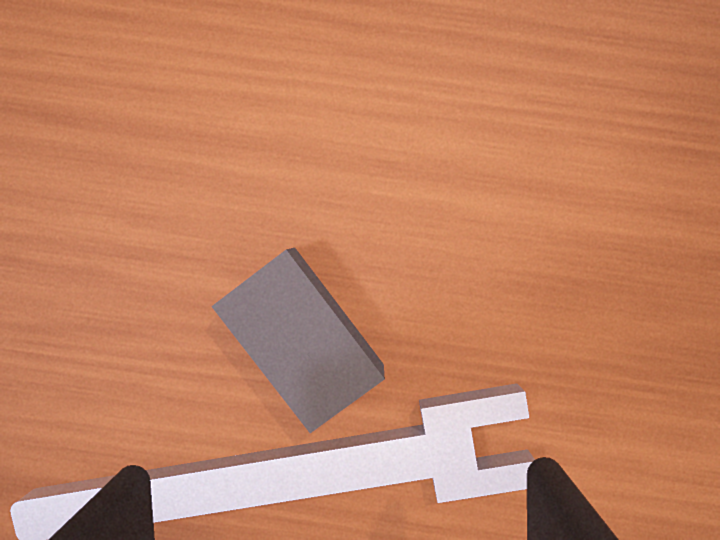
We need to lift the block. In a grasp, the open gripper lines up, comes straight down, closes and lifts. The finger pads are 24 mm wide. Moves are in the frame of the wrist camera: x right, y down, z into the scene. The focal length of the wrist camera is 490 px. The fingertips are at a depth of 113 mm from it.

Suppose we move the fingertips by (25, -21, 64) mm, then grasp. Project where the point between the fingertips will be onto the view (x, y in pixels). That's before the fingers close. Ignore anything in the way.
(416, 364)

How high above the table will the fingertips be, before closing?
10 mm

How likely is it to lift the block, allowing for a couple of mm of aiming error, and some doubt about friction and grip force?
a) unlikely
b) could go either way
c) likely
a

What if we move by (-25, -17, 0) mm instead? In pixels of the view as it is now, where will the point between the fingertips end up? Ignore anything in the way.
(228, 434)

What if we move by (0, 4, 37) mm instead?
(343, 464)
